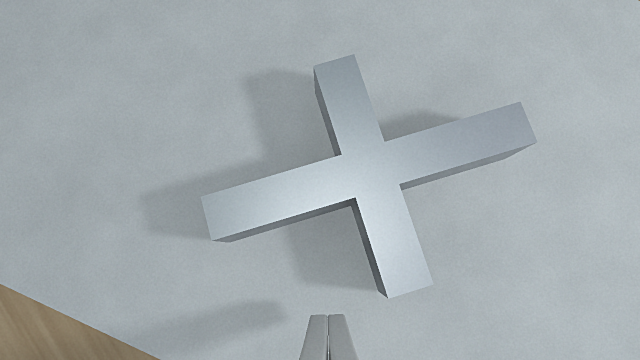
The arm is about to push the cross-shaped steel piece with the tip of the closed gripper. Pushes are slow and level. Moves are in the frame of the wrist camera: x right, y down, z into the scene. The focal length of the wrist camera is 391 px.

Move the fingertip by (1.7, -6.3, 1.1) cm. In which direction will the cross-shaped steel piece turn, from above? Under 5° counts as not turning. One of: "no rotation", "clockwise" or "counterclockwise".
no rotation
